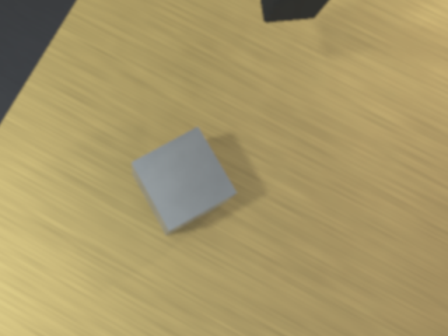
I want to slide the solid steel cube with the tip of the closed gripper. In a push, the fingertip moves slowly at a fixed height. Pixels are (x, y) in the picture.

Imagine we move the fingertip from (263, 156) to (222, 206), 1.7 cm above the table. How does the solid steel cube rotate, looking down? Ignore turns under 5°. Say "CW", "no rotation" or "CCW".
CW
